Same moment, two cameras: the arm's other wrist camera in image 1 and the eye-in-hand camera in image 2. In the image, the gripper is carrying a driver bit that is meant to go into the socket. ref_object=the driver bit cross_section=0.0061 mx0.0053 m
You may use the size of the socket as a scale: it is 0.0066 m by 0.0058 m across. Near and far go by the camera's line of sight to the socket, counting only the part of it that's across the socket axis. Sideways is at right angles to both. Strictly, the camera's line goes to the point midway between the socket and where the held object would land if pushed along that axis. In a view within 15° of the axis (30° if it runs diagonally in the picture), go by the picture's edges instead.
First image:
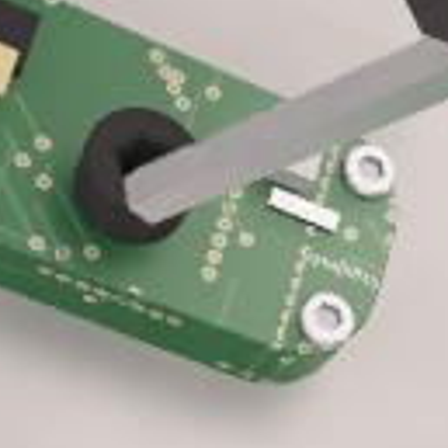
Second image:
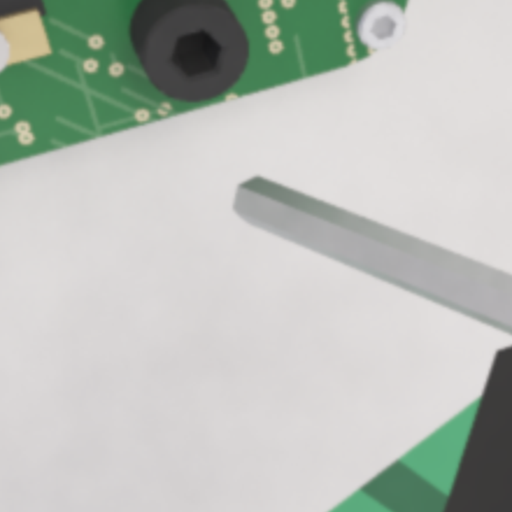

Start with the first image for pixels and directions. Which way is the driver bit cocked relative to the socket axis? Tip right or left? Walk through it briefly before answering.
Tip at x=145, y=196
30 mm back along its center line: x=342, y=109
If it were straight, that would be at x=216, y=63
The difference has a component of 135.1 px right
At about 11.49 px/mm, that's 135.1 / 11.49 = 11.8 mm
Its back end leans asin(11.8 / 30) = 23° that way, so its tip points left
=> left
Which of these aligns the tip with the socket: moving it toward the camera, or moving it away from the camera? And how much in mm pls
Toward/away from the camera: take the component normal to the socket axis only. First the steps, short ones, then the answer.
The first image: tip at x=145, y=196, socket at x=146, y=161
The second image: tip at x=250, y=198, socket at x=197, y=55
Let g be the gap along the axis, d the offset away from the first image's camera, and s the offset to the right in the first image
s ≈ 1.5 mm
In the first image it looks -3.1 mm out along the axis: 0.46 g + 0.89 d - 0.01 s = -3.1
In the second image it looks 18.0 mm out along the axis: 0.46 g - 0.82 d + 0.33 s = 18.0
Solving: g = 16.6 mm, d = -12.0 mm
=> 12.0 mm away
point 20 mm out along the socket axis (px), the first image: x=187, y=82
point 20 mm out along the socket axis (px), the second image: x=237, y=126
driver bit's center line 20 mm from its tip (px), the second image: x=357, y=241
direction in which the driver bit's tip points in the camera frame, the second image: [-0.75, -0.28, 0.60]
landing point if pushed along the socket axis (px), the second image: x=217, y=137
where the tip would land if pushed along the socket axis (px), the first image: x=113, y=254
